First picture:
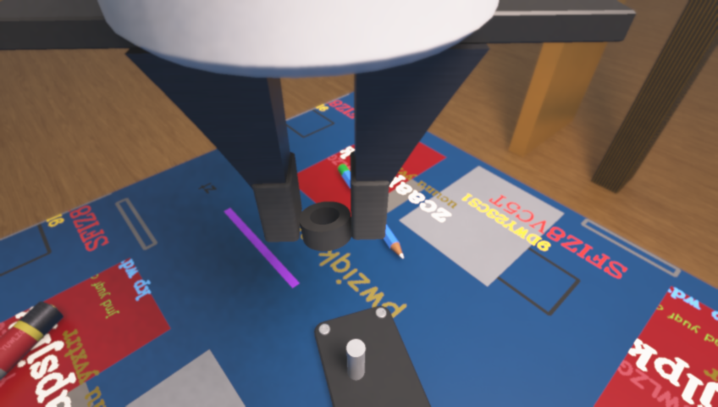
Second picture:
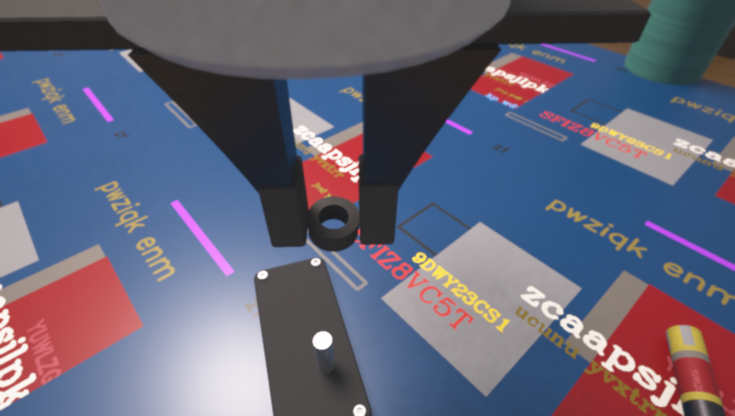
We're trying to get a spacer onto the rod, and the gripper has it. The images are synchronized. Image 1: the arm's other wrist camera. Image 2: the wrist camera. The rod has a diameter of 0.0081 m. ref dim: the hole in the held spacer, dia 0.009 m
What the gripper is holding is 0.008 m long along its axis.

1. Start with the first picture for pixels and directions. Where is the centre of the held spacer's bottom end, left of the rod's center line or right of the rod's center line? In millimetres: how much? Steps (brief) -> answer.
Bottom at (327, 235), rod at (355, 347)
Gap along the axis ≈ 71.6 mm
Pushed straight on, it lands at (335, 344)
Its miss has a component of 19.8 px left
Scale that way ≈ 2.28 px/mm
Offset = 19.8 / 2.28 = 8.7 mm
Answer: Left, 8.7 mm
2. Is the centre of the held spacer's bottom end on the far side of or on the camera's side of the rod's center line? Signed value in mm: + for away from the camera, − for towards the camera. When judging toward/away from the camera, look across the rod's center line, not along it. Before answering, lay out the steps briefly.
The first picture: bottom at (327, 235), rod at (355, 347)
The second picture: bottom at (333, 230), rod at (322, 340)
Let g be the gap along the axis, d the offset away from the first picture's camera, and s the offset to the right in the first picture
s ≈ -8.7 mm
In the first picture it looks 32.9 mm out along the axis: 0.44 g + 0.9 d + 0.05 s = 32.9
In the second picture it looks 31.4 mm out along the axis: 0.48 g - 0.87 d + 0.14 s = 31.4
Solving: g = 71.6 mm, d = 2.0 mm
Answer: +2.0
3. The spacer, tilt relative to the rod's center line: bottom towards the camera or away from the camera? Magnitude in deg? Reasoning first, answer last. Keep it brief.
If it were straight, the spacer would be seen about 42° from end-on
It's seen about 52° from end-on
Its tail end leans 52 - 42 = 10° away from the camera, so its bottom points towards the camera
Answer: Towards, 10 degrees
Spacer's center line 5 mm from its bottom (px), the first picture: (325, 222)
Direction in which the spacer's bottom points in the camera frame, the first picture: [0.07, 0.82, 0.56]
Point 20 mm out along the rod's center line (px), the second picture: (318, 315)
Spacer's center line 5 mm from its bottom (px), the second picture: (333, 221)
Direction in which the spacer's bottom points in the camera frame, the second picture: [-0.07, 0.61, 0.79]
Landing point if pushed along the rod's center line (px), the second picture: (342, 343)
